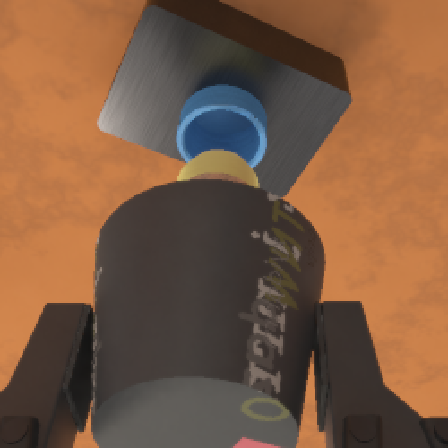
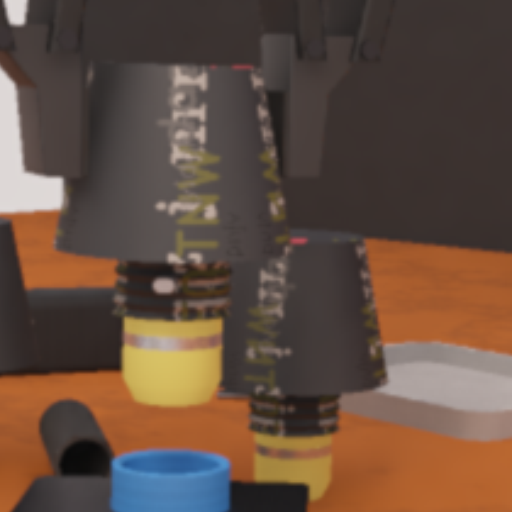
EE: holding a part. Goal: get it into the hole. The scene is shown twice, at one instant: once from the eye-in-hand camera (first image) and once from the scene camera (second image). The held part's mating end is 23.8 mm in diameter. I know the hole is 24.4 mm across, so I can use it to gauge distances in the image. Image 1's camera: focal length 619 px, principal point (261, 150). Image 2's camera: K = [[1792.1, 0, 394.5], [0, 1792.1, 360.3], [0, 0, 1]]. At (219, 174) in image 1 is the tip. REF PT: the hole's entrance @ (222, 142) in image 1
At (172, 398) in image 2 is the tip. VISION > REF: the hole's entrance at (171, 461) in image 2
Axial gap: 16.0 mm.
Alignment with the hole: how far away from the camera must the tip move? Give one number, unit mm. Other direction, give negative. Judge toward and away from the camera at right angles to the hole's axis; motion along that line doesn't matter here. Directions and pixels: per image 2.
0.0

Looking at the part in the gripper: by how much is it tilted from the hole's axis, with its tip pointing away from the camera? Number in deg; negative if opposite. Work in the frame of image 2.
0

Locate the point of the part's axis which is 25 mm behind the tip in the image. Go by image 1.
(213, 233)

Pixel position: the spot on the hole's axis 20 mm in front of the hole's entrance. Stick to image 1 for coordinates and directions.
(218, 182)

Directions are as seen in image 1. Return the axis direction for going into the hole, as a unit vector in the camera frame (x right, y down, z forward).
[0.00, -0.60, 0.80]

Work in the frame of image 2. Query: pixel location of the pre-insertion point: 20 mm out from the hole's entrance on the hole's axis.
(172, 382)

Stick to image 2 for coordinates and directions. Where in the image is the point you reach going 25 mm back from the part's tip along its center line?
(173, 298)

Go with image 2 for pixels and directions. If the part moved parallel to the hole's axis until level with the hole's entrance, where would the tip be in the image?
(171, 461)

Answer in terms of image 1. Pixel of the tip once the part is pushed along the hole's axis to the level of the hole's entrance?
(222, 142)

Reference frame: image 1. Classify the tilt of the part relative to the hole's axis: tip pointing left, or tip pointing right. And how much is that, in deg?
0°
